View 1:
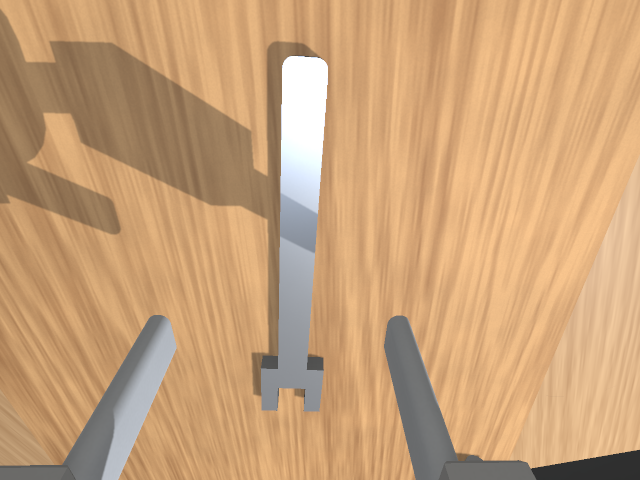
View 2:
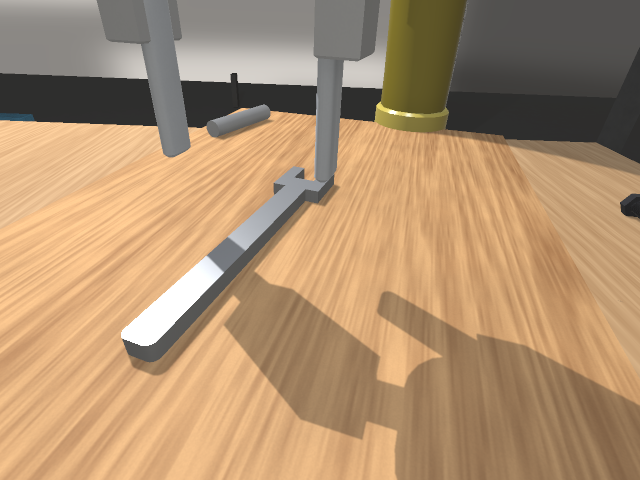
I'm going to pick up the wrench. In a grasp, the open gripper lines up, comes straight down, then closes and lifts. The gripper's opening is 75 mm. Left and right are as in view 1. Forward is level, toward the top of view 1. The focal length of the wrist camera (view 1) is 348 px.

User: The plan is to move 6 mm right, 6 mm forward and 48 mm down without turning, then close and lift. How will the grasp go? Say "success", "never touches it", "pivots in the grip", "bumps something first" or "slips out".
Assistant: success
